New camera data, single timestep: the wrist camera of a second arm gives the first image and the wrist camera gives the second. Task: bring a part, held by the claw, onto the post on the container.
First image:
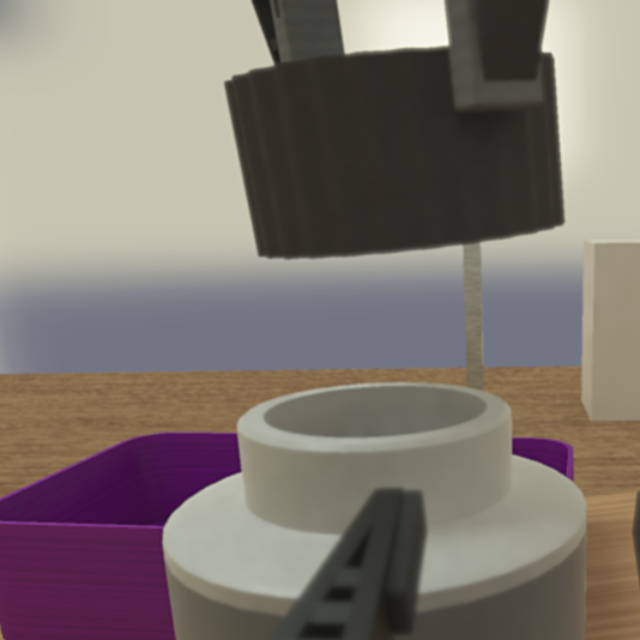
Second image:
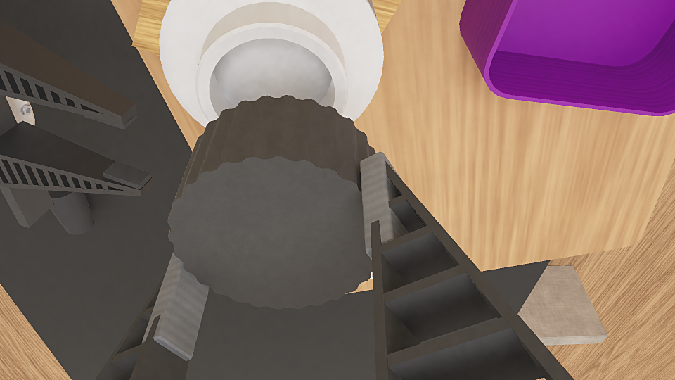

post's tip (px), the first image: [377, 408]
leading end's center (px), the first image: [413, 236]
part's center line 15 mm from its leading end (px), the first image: [402, 151]
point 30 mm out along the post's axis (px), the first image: [368, 248]
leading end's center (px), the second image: [286, 177]
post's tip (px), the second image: [273, 96]
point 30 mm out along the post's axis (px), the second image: [270, 153]
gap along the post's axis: 31.8 mm
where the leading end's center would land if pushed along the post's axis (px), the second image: [287, 115]
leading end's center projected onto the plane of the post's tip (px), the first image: [421, 402]
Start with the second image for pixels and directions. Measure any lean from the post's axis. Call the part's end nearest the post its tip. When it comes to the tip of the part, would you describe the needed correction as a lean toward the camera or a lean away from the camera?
Toward
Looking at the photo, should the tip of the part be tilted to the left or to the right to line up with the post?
To the left.
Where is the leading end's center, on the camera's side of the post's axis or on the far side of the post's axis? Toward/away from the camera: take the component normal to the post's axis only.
far side
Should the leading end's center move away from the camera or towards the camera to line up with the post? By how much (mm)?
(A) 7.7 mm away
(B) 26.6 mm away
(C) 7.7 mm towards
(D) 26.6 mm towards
C
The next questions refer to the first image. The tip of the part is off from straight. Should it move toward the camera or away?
toward
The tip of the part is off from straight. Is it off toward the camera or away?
away
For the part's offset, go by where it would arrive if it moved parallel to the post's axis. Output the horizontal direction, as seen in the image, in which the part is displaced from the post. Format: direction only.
right
